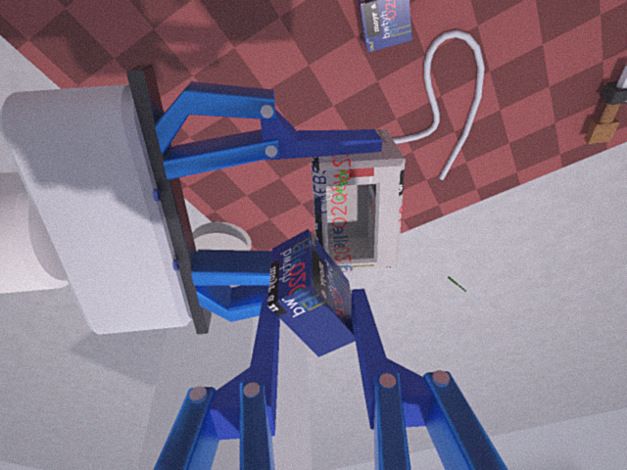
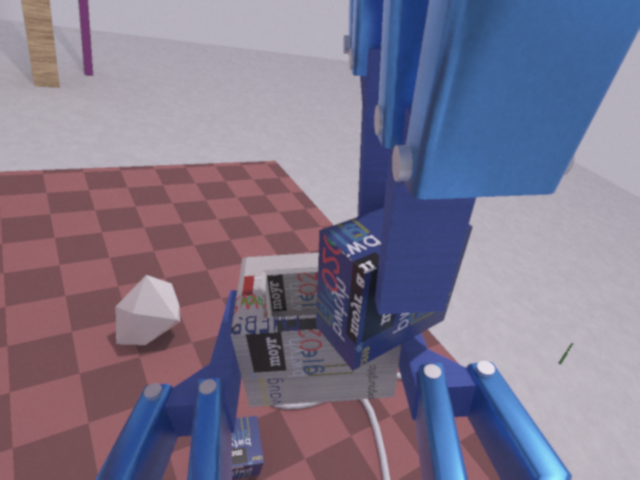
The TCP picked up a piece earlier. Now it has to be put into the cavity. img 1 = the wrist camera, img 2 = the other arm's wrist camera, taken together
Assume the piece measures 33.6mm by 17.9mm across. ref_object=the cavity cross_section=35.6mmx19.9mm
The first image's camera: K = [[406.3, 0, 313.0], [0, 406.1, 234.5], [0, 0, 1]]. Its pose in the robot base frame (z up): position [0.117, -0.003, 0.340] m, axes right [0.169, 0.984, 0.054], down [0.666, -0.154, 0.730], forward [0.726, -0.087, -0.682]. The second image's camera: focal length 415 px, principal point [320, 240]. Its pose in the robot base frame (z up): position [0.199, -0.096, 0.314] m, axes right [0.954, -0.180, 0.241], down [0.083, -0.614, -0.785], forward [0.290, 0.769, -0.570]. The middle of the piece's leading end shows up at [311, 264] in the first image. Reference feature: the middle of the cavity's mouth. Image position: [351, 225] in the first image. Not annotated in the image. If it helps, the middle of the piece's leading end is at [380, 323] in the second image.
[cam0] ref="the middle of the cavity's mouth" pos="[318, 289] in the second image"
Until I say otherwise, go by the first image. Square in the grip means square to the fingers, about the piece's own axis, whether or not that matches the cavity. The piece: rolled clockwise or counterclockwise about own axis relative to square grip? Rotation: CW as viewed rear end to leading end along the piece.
counterclockwise

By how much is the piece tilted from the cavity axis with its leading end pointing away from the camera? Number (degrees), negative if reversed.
-3.9

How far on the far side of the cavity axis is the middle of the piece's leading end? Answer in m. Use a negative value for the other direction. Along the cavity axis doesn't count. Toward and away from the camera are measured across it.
0.016

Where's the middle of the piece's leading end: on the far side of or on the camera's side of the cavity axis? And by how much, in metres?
far side, 0.016 m

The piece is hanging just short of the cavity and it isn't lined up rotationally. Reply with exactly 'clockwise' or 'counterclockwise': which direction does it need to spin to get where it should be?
clockwise

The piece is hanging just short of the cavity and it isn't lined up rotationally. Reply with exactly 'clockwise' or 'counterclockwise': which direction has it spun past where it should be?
counterclockwise

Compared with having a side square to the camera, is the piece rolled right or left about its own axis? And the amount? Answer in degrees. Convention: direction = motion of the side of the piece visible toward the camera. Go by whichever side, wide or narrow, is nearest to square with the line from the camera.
left, 30.2°
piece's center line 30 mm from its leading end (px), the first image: [314, 315]
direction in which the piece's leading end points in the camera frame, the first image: [-0.04, -0.57, 0.82]
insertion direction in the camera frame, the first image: [-0.03, -0.51, 0.86]
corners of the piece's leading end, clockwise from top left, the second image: [315, 326], [403, 285], [443, 321], [352, 371]
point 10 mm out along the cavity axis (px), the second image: [317, 266]
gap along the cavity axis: 0.001 m
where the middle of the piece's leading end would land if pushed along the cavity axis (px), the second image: [380, 326]
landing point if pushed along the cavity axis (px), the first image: [311, 262]
